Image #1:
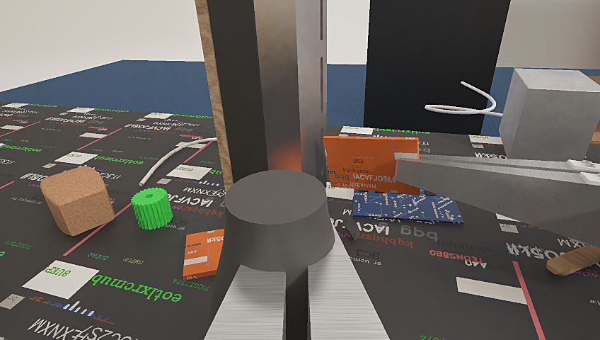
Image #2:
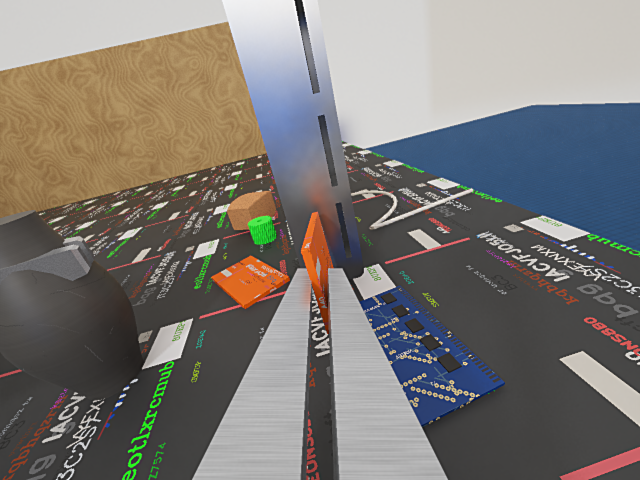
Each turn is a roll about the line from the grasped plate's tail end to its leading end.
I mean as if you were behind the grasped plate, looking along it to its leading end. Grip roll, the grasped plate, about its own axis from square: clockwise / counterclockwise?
Counterclockwise
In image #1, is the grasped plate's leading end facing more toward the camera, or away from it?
Away
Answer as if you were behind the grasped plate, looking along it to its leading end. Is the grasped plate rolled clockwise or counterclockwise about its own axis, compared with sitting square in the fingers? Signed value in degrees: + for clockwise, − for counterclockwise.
-15.3
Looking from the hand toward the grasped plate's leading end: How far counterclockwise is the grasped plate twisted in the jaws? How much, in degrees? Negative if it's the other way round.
15.3
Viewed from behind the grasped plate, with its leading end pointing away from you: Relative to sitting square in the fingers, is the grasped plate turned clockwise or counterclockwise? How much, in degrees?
Counterclockwise, 15.3 deg
